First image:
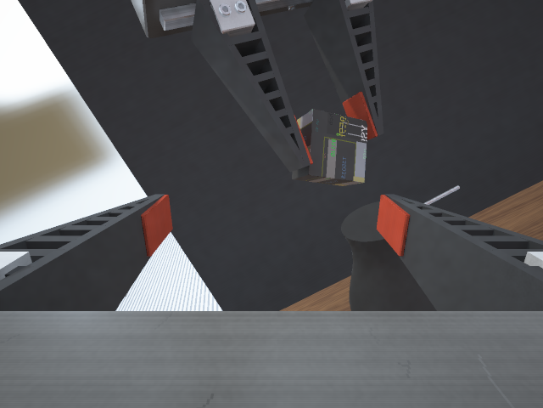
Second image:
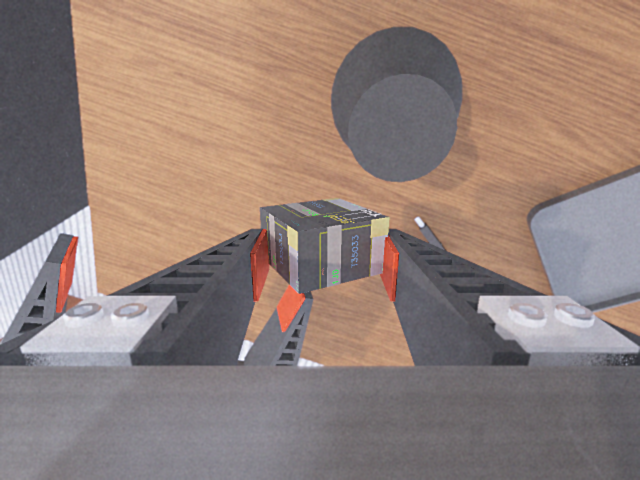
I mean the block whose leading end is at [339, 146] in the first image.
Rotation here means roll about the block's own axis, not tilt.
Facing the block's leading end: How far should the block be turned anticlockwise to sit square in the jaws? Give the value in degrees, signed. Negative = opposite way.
28
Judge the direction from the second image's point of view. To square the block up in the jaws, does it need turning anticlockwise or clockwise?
clockwise
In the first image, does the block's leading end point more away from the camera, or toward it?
toward
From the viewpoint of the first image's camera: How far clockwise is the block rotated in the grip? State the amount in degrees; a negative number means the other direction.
28
